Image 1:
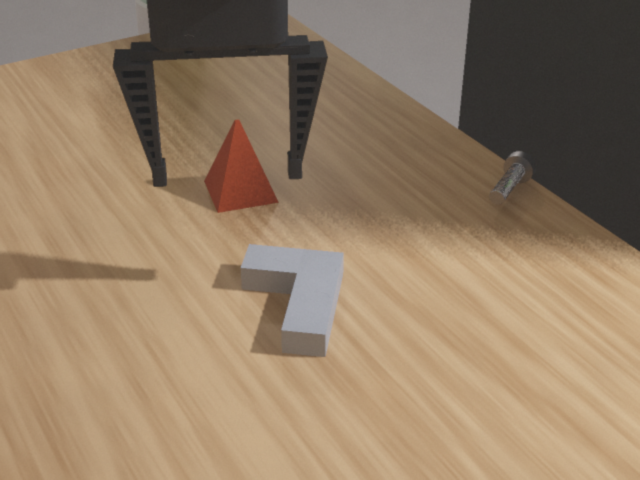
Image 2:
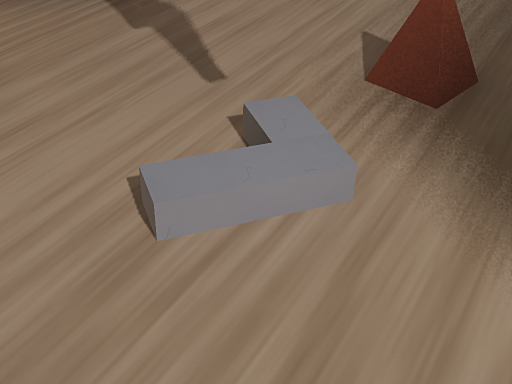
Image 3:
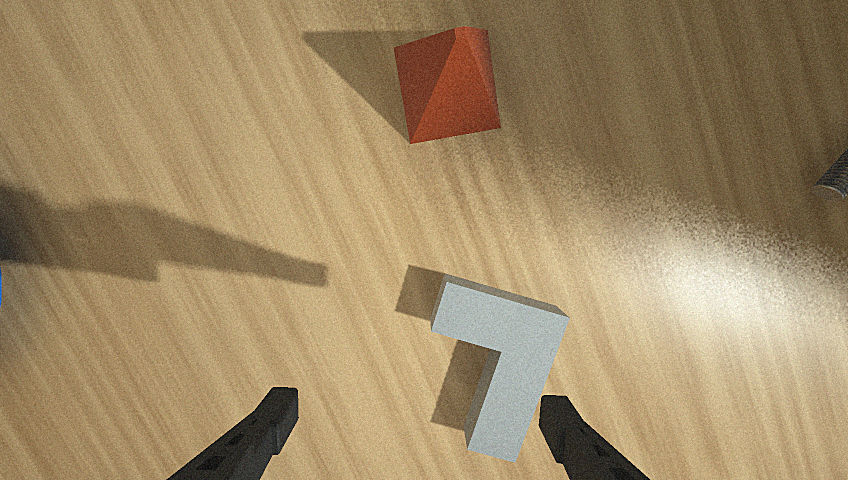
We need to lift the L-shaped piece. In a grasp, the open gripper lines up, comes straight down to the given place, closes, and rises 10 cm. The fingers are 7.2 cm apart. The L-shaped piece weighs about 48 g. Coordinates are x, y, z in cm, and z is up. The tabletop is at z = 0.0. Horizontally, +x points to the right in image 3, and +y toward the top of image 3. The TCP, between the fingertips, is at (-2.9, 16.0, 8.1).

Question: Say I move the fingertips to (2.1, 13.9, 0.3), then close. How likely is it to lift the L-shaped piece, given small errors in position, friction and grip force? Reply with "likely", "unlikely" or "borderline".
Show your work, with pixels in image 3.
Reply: Open fingertips: (447, 347) and (581, 351)
Their height above the table: 0.3 cm
Way in: clear.
The fingers overlap it by 1.5 cm from their tips.
Width at the pads: 2.8 cm
Once gripped, the pads press on it about 15° from head-on.
Weight: about 48 g
Center of mass: (500, 356), 0.9 cm horizontally from the middle of where it's gripped
The pads can hold that.
Answer: likely
